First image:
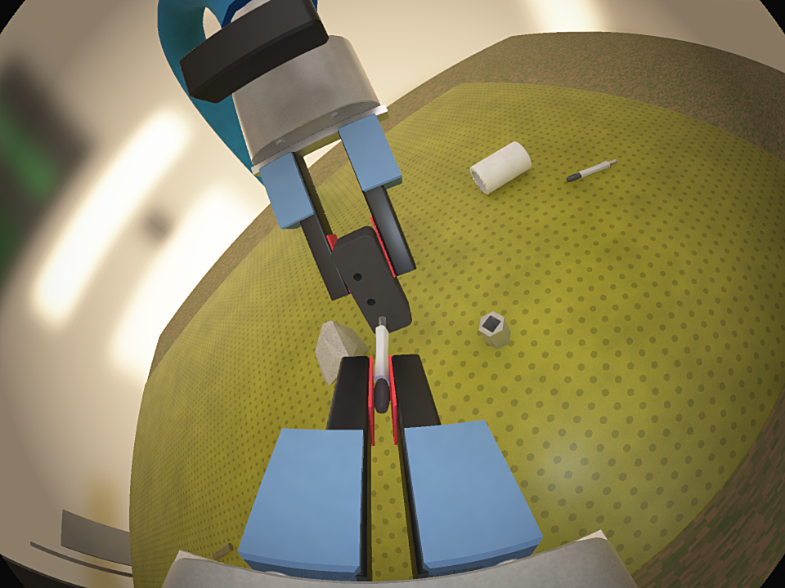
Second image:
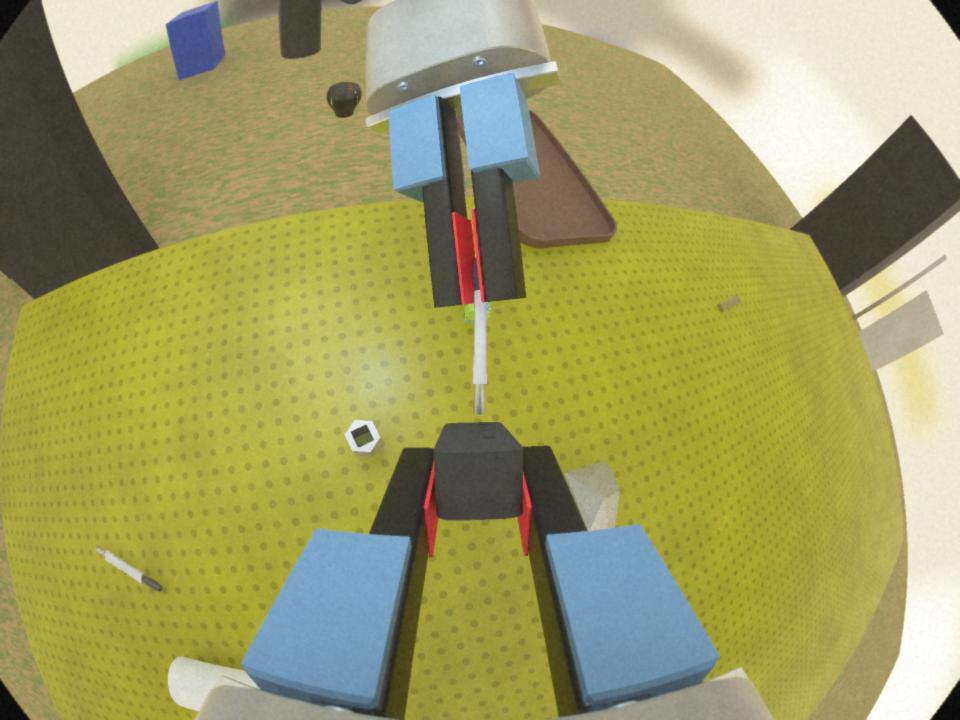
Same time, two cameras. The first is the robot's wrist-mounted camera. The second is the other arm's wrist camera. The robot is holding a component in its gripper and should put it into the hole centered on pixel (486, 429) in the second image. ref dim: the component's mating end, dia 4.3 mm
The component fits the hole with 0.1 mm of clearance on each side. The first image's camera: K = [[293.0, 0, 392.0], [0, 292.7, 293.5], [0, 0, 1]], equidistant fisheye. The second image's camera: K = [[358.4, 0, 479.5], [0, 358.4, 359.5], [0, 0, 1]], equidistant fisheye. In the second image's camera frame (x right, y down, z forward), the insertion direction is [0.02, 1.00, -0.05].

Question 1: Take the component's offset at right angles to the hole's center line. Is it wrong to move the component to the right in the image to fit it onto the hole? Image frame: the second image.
No
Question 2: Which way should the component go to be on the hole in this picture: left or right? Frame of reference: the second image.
right
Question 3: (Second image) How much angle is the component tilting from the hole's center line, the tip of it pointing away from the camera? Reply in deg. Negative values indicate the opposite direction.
-1
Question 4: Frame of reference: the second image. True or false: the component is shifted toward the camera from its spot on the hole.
False
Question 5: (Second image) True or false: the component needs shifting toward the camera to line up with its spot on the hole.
True
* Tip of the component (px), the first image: [382, 319]
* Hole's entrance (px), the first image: [371, 302]
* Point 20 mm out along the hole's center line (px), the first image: [370, 321]
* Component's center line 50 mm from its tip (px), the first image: [381, 384]
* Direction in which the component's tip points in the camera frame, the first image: [-0.02, -0.49, 0.87]
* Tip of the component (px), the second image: [479, 413]
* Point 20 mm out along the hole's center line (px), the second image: [485, 374]
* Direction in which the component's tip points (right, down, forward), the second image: [-0.01, 1.00, -0.07]
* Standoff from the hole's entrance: 5 mm
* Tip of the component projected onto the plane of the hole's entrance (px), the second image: [479, 426]
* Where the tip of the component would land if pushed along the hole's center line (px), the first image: [382, 314]
